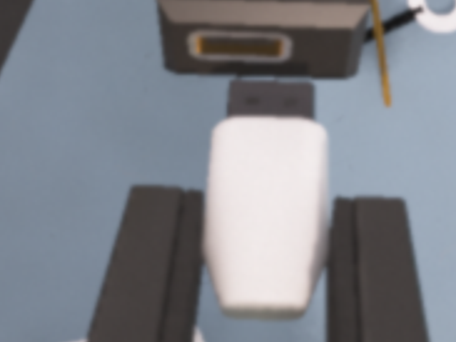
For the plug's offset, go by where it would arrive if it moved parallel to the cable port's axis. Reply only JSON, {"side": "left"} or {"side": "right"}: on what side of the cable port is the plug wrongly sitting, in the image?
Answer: {"side": "right"}
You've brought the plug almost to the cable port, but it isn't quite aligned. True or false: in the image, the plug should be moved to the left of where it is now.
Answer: True
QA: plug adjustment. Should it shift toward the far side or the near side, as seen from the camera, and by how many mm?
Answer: Near side, 3.4 mm
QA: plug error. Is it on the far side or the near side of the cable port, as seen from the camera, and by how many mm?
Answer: Far side, 3.4 mm
